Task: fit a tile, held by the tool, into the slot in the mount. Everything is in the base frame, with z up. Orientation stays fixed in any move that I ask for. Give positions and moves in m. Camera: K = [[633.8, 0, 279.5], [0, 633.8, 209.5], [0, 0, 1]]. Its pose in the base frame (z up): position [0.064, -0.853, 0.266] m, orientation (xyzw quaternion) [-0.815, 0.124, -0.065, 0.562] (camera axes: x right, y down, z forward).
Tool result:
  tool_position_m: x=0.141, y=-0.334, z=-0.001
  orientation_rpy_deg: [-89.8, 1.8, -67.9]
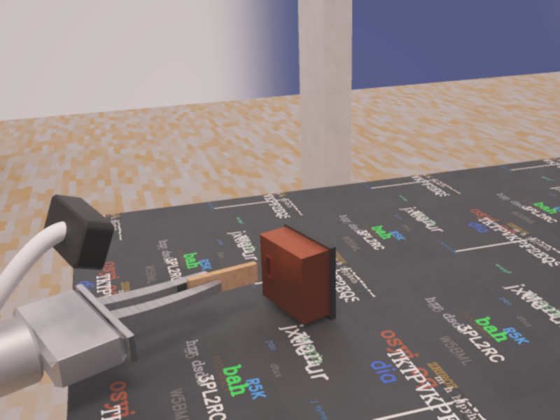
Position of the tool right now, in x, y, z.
x=0.141, y=-0.334, z=-0.001
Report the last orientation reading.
[-89.8, 1.8, -67.9]
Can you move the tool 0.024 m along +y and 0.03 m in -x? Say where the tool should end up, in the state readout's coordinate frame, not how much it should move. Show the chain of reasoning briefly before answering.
Now at x=0.141, y=-0.334, z=-0.001
Move by x=-0.030, y=0.024, z=0.000
x: 0.141 - 0.030 = 0.111
y: -0.334 + 0.024 = -0.310
z: -0.001 + 0.000 = -0.001
Final answer: x=0.111, y=-0.310, z=-0.001
